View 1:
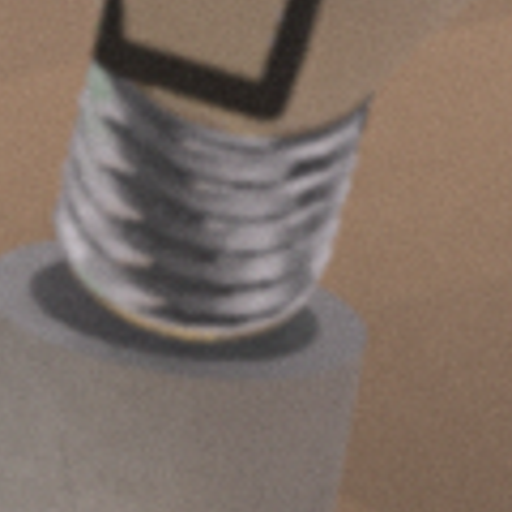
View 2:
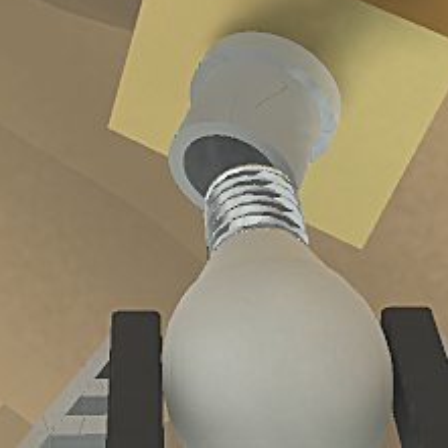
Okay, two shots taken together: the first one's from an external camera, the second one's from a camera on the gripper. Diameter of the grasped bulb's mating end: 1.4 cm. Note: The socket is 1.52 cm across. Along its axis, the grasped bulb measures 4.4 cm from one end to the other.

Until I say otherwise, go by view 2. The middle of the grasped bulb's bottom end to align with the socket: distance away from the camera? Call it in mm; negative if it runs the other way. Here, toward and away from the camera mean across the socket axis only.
2
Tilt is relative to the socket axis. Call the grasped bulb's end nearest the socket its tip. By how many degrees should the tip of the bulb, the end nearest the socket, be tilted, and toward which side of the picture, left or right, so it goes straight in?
19° to the right
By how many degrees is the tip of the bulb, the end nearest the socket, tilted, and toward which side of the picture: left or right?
19° to the left
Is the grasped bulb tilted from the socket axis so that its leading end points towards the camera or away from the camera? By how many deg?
14° away
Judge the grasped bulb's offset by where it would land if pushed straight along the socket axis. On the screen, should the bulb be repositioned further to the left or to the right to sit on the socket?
It should be repositioned further to the left.
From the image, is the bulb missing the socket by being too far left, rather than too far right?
No
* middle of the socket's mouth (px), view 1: (174,306)
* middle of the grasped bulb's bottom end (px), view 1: (187,248)
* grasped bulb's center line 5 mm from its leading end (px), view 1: (207,171)
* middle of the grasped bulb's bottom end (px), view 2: (251,201)
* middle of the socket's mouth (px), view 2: (230,175)
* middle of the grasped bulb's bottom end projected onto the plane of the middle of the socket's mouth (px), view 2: (260,178)
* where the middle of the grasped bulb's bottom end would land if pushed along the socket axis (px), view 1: (172,337)
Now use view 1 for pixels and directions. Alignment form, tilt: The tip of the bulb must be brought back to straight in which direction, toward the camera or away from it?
The tip must be brought back 23° toward the camera.
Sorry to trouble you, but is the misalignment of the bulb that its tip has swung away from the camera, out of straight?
Yes
